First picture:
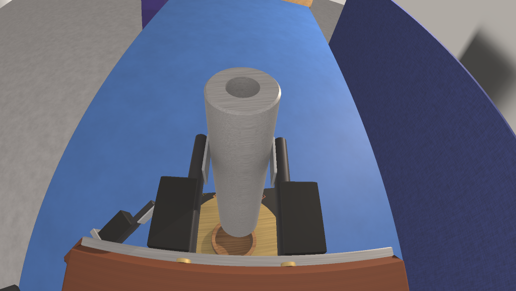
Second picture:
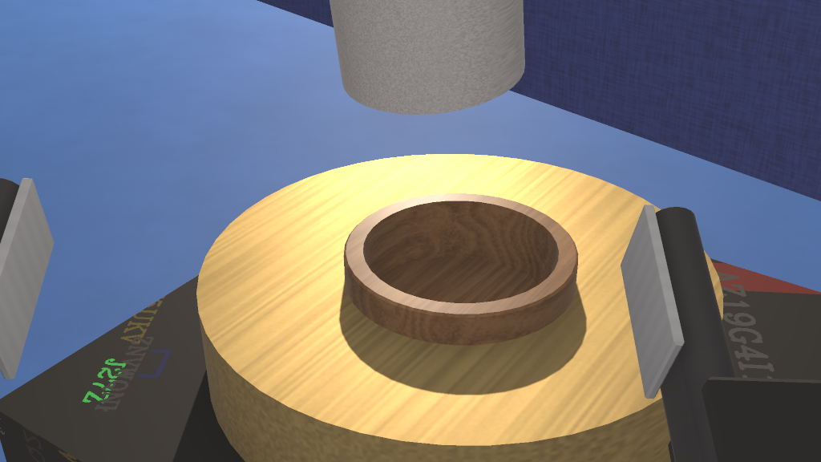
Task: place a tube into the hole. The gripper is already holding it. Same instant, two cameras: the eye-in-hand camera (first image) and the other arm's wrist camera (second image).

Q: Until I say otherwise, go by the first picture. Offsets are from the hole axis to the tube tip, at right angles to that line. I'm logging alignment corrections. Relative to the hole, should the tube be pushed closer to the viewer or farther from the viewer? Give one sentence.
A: It should be pushed closer to the viewer.
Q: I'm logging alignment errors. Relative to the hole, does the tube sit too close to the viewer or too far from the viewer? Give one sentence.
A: It sits too far from the viewer.
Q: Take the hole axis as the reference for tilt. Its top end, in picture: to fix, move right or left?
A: right
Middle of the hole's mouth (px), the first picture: (234, 239)
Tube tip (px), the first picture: (238, 219)
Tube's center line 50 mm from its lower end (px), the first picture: (239, 189)
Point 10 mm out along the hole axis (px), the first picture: (235, 235)
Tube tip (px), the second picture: (433, 70)
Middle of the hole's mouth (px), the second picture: (460, 247)
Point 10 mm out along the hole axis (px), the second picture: (461, 198)
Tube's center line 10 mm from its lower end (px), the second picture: (427, 13)
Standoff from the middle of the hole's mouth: 32 mm
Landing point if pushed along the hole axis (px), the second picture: (431, 233)
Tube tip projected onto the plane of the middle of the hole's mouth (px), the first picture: (234, 231)
